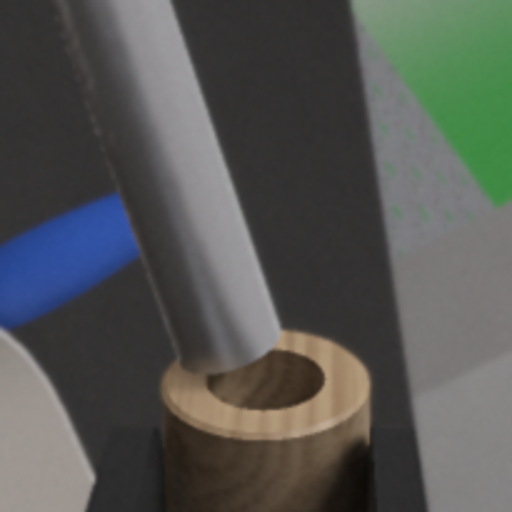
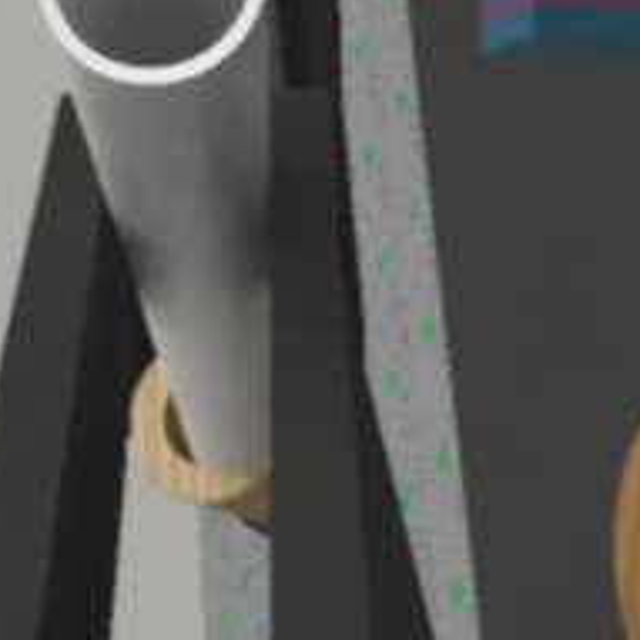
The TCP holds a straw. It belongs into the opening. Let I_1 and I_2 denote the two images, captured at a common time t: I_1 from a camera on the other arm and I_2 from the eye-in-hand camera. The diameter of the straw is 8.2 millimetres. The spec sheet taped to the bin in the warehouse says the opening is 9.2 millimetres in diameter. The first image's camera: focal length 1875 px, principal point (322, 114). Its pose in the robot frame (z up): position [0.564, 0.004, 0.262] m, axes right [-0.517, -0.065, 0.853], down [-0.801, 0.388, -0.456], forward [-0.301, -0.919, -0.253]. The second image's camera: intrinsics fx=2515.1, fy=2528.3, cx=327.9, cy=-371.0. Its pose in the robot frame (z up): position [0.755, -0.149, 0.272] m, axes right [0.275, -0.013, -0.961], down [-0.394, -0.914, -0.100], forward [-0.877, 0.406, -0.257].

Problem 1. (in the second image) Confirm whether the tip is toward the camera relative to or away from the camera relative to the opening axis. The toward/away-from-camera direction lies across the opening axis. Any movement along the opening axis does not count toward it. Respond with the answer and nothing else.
toward
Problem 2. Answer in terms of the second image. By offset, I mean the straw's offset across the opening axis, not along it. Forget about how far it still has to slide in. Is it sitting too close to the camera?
Yes
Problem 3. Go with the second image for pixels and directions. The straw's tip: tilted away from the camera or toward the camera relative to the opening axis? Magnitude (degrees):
away, 16°
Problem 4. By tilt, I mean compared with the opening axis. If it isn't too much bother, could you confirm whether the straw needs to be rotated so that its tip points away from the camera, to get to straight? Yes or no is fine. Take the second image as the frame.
No
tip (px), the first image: (230, 345)
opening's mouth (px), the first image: (265, 378)
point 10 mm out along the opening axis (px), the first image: (263, 263)
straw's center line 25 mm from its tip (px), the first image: (128, 53)
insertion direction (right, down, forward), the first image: [0.00, 0.92, 0.39]
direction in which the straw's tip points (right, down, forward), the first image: [0.28, 0.90, 0.34]
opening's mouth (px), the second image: (207, 416)
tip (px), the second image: (230, 434)
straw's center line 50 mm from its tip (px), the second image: (219, 369)
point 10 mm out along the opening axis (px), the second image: (175, 404)
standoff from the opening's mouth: 1.7 mm
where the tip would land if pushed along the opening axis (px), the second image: (236, 436)
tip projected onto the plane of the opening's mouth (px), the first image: (230, 364)
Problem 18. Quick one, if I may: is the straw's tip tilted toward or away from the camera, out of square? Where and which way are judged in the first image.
Toward
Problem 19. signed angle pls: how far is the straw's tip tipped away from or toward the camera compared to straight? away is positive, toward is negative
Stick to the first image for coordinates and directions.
-3°
